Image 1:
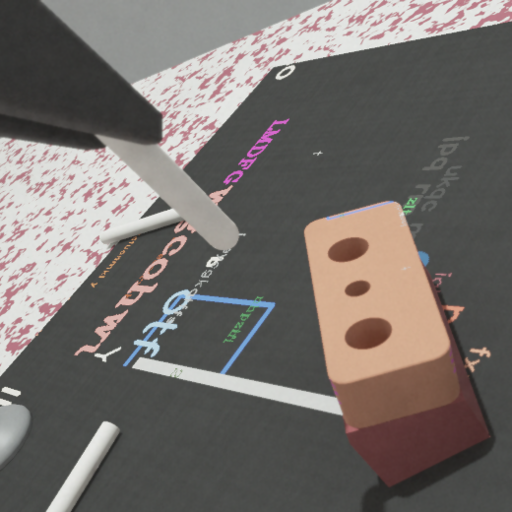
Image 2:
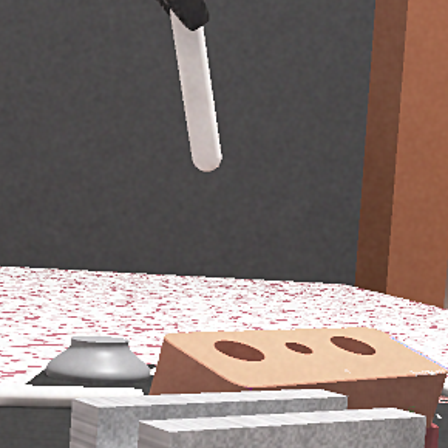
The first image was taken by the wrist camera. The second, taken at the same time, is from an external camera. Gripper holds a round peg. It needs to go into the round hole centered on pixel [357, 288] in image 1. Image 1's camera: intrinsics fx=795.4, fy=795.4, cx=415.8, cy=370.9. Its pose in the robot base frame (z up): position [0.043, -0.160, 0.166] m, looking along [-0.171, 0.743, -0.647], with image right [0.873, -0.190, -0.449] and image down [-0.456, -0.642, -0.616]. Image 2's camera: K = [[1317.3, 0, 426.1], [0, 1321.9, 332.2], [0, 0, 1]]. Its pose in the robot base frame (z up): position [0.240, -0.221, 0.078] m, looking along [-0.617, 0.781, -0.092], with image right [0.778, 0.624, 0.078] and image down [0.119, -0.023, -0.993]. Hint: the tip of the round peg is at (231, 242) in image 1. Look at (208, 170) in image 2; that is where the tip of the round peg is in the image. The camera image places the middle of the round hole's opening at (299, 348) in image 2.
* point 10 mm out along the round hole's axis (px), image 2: (309, 312)
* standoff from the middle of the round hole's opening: 3.88 cm

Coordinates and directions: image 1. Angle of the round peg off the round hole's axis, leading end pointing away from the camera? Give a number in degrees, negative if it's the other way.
16

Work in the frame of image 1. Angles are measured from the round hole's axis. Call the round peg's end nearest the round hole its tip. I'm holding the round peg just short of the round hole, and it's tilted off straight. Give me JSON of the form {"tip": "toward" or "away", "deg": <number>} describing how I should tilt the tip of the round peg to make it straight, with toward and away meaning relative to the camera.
{"tip": "toward", "deg": 16}

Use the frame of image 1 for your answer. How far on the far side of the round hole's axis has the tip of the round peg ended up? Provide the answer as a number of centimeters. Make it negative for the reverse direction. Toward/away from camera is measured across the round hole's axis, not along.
-2.13
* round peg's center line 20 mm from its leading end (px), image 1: (179, 191)
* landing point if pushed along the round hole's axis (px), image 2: (171, 313)
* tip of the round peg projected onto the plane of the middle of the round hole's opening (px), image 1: (281, 363)

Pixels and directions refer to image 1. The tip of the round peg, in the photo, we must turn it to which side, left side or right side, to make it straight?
left

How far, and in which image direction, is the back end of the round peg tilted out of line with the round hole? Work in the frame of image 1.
16° to the left
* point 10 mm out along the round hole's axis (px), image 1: (349, 260)
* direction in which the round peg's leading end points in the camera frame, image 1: [0.36, 0.41, 0.84]
